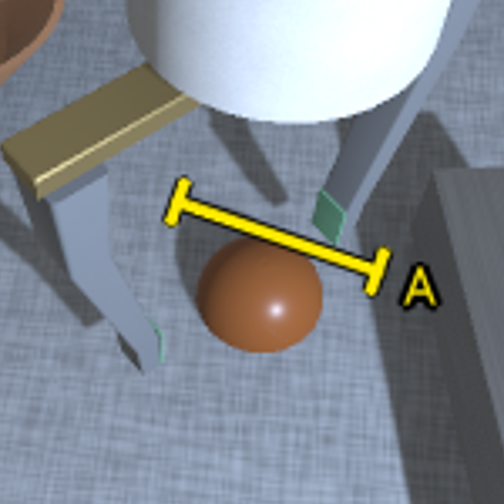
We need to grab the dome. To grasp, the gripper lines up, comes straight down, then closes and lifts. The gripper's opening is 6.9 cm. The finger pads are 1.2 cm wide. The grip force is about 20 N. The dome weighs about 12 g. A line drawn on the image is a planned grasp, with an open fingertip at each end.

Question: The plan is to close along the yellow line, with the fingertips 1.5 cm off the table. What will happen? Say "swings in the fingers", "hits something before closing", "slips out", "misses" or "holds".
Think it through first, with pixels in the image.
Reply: Open fingertips: (177, 201) and (377, 271)
Way in: clear.
The fingers overlap it by 0.4 cm from their tips.
They meet a corner or a slope.
That's too steep for friction to hold.
Answer: slips out
